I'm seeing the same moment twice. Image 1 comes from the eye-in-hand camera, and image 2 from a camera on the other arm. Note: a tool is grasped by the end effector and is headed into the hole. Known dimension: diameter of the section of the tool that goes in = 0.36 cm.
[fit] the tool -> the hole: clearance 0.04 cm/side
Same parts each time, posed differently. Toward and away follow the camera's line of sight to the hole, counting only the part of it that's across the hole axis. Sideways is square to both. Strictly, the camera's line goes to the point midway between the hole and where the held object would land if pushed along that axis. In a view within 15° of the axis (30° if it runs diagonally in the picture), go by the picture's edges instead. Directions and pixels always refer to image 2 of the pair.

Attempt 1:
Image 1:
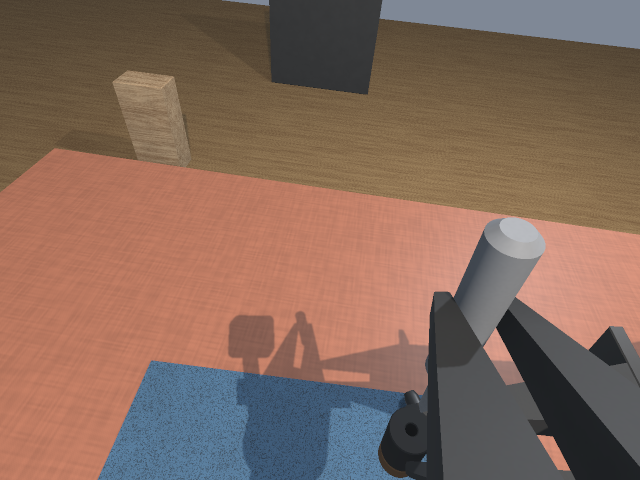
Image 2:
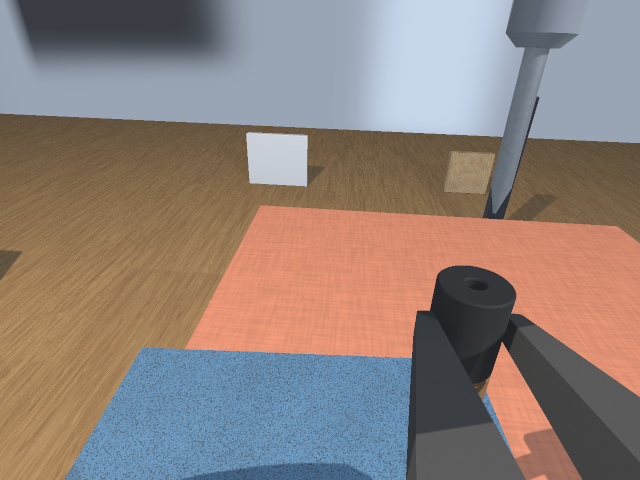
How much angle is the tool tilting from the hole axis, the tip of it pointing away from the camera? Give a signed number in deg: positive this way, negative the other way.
0
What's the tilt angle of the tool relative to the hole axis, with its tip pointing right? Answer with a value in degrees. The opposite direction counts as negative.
0
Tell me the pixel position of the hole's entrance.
(475, 283)
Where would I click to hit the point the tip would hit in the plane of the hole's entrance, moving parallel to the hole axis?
(475, 283)
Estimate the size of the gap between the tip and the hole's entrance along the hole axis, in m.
0.0166 m

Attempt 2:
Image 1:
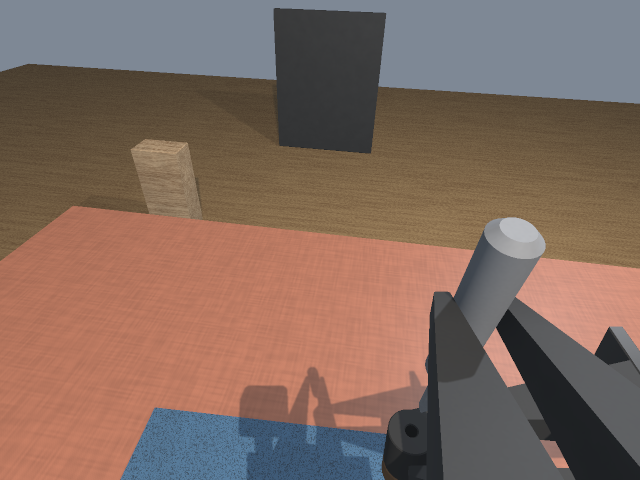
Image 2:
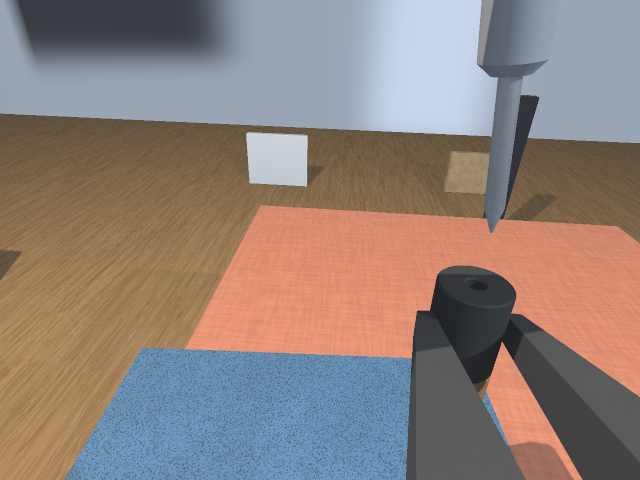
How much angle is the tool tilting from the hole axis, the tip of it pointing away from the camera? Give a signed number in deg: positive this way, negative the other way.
7
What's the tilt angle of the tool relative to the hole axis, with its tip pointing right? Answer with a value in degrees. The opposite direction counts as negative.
6
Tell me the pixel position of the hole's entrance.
(475, 283)
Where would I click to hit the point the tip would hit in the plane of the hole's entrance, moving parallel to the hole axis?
(476, 287)
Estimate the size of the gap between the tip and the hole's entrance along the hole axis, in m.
0.0131 m

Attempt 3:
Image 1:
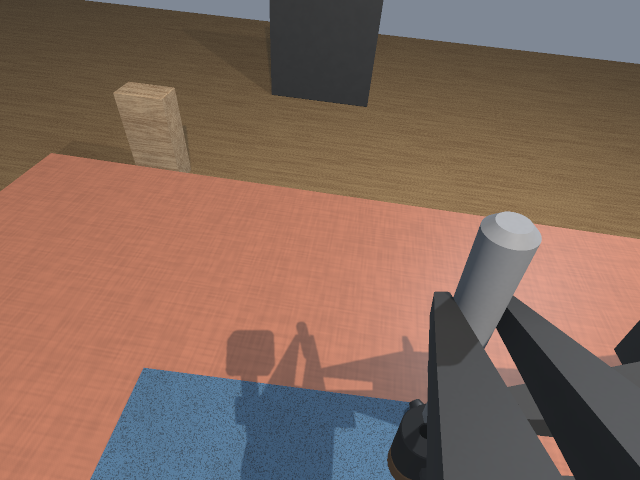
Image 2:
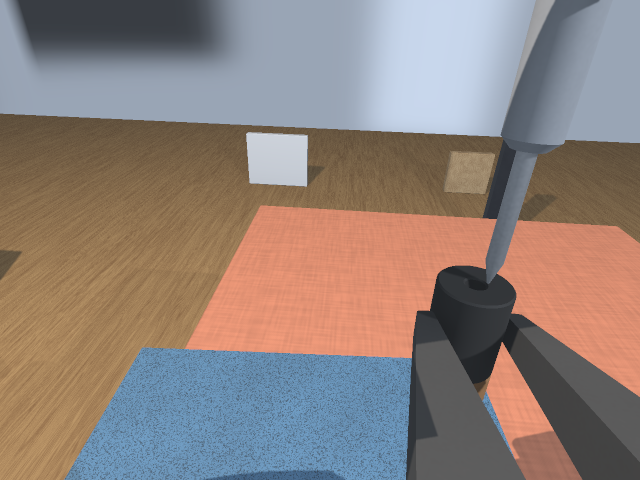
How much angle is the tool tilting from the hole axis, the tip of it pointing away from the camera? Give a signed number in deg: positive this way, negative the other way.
-1
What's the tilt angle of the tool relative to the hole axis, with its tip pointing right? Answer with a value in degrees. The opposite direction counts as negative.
-1
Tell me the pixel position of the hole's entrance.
(475, 283)
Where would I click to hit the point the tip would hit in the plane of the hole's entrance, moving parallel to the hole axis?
(487, 283)
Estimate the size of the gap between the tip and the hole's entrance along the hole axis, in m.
0.0002 m
